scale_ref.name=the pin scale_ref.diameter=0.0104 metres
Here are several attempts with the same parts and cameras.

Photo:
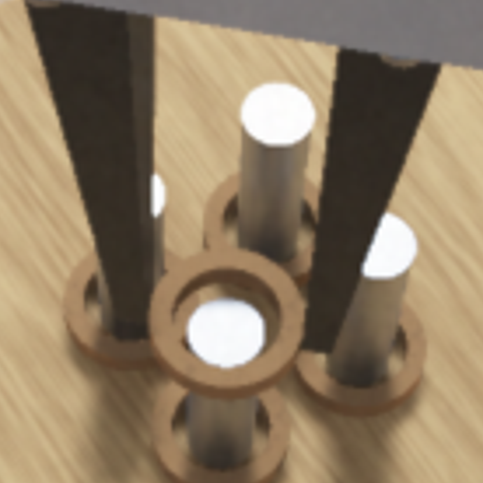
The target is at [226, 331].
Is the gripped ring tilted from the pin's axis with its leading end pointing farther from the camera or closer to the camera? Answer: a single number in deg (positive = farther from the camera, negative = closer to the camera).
0

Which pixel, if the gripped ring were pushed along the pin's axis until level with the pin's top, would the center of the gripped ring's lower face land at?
[226, 331]

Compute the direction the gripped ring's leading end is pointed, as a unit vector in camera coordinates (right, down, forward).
[-0.07, 0.44, 0.89]

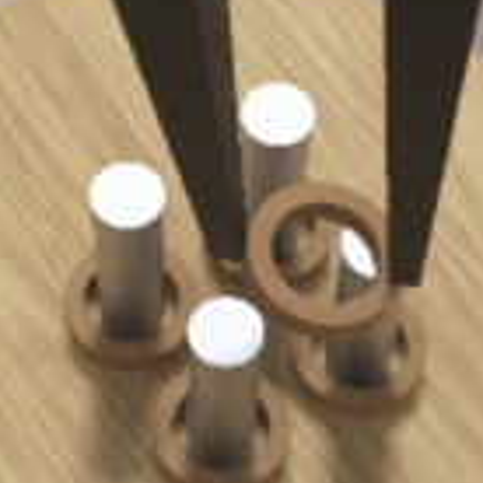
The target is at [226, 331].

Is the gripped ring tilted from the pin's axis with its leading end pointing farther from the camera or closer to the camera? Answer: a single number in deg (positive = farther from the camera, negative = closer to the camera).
0

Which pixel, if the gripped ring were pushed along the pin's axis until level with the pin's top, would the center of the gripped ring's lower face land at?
[312, 313]

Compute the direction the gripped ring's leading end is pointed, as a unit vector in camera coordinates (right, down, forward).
[-0.24, 0.42, 0.88]

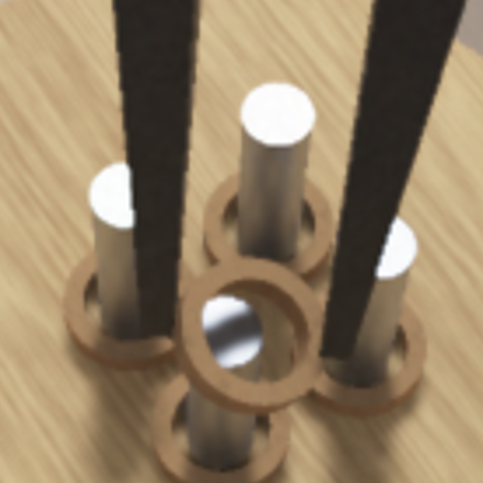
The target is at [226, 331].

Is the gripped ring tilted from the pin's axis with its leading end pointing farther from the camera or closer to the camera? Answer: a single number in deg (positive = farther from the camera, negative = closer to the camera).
4

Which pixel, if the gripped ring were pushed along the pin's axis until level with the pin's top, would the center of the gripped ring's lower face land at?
[245, 352]

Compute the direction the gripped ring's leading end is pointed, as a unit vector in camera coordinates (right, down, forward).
[-0.35, 0.35, 0.87]

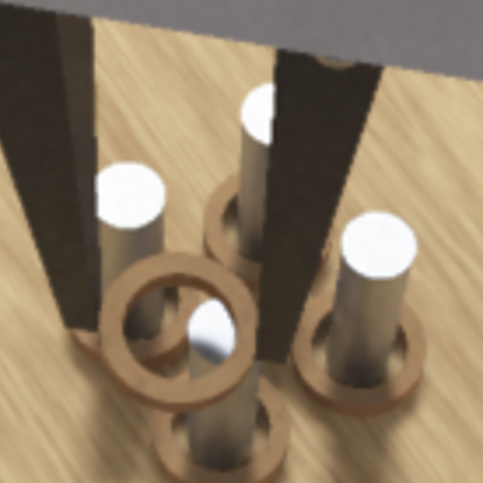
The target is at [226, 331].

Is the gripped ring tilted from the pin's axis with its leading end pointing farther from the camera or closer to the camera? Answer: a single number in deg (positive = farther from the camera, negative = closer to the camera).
6

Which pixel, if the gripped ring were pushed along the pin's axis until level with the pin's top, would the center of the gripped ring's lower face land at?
[177, 359]

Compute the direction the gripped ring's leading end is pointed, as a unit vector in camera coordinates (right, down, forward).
[-0.13, 0.34, 0.93]

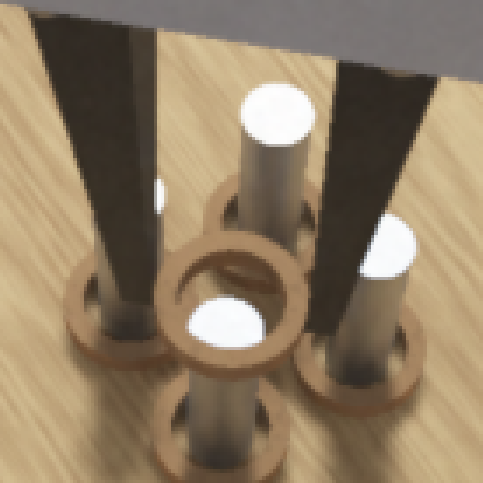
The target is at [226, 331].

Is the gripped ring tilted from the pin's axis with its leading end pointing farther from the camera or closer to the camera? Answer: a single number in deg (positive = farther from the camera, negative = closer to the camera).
0

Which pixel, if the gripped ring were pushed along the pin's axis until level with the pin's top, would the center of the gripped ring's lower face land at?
[230, 314]

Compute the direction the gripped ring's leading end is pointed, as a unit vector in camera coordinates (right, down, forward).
[-0.07, 0.45, 0.89]

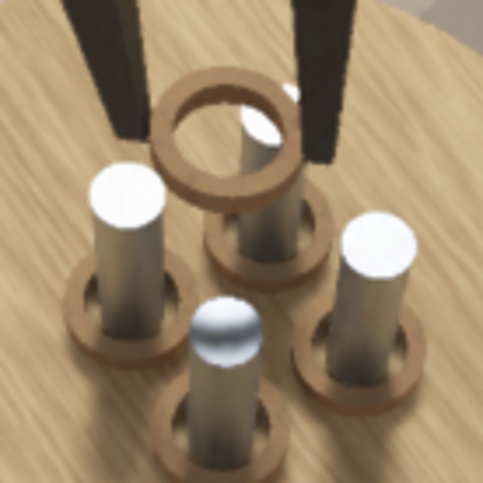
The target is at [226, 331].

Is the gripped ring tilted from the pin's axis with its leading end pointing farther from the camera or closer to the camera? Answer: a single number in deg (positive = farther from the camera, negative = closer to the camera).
-2

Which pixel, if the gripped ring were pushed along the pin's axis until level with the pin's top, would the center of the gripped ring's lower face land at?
[224, 202]

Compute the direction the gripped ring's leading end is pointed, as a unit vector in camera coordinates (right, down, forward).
[-0.11, 0.47, 0.87]

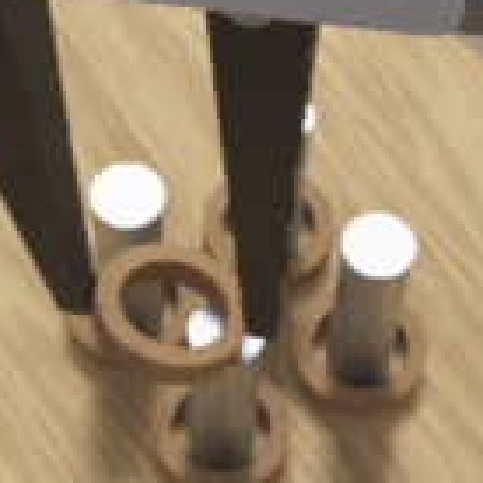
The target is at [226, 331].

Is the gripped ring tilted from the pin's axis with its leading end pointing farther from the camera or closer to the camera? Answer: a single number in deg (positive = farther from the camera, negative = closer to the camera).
-12

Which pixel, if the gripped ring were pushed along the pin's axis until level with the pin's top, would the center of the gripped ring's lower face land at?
[167, 334]

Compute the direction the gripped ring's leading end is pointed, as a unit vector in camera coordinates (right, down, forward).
[-0.26, 0.61, 0.75]

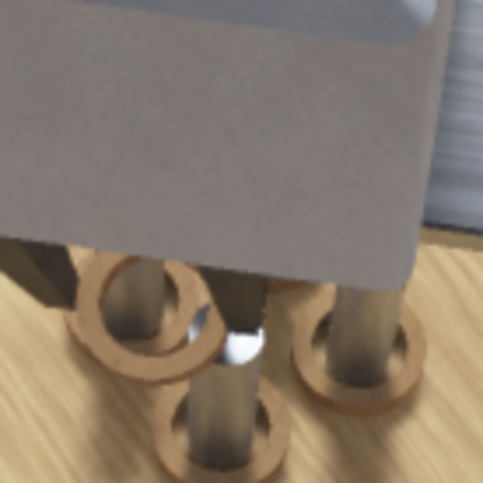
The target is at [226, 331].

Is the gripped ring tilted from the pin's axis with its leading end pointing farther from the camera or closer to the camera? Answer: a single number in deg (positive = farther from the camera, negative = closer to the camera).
12

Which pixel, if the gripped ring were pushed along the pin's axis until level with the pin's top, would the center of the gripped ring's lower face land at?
[157, 319]

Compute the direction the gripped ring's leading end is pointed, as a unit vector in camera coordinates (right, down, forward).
[0.02, 0.24, 0.97]
